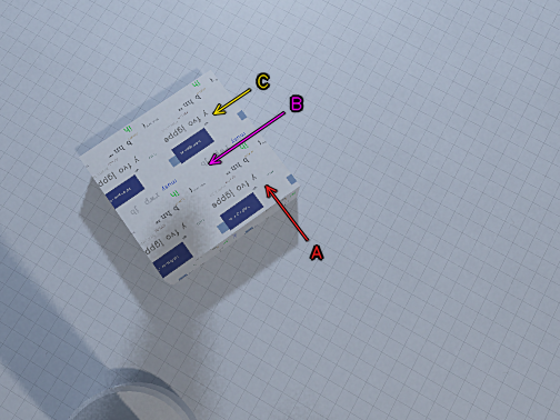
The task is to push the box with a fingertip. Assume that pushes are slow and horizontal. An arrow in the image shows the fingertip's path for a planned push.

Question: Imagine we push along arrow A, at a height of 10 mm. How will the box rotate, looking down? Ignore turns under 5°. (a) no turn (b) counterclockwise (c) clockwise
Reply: b
